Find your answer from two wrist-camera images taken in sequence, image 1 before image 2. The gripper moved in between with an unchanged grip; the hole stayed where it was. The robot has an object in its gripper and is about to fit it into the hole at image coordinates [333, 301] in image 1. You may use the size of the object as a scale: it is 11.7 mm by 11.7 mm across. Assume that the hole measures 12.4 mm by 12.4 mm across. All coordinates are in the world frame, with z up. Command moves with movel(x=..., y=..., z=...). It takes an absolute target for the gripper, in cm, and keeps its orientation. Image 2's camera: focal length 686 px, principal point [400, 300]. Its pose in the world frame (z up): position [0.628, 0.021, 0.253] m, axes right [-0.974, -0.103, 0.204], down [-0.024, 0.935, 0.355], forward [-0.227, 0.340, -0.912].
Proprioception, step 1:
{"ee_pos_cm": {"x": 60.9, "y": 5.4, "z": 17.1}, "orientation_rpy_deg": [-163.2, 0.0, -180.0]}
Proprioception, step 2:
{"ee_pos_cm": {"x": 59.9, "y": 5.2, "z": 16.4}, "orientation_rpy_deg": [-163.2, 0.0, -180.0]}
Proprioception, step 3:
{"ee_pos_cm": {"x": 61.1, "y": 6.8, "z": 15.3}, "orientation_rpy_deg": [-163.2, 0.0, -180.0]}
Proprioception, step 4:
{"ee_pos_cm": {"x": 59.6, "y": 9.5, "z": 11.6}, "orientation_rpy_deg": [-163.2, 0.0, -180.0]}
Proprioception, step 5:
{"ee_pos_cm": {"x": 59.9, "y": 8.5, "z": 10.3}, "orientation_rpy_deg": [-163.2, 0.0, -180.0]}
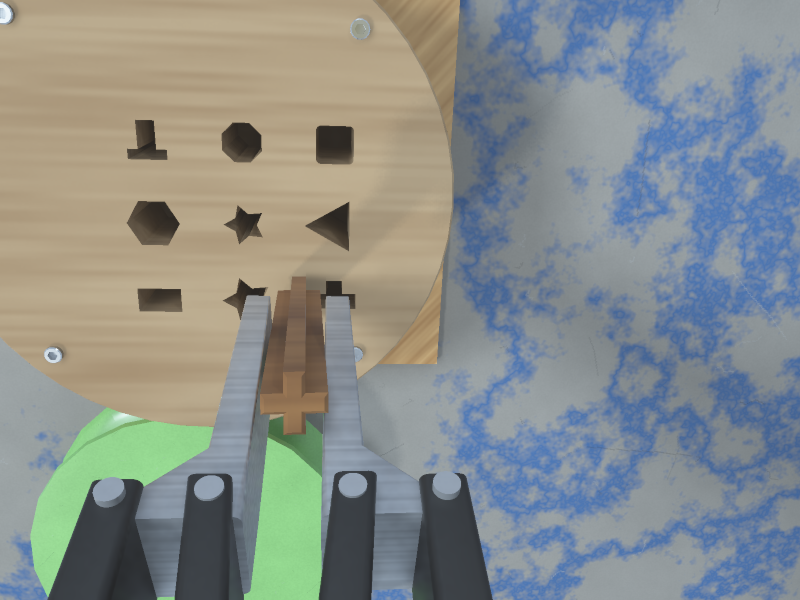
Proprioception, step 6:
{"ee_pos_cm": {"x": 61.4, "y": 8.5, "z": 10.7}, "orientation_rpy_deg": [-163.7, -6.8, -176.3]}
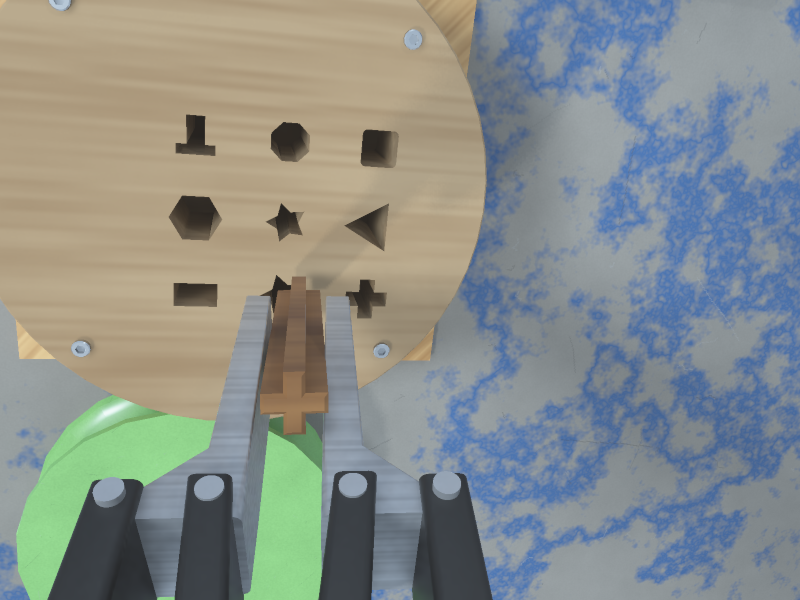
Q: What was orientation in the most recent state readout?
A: [-163.7, -6.8, -176.3]
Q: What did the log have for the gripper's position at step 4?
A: {"x": 59.6, "y": 9.5, "z": 11.6}
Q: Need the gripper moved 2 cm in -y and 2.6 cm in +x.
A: movel(x=64.0, y=6.5, z=10.7)
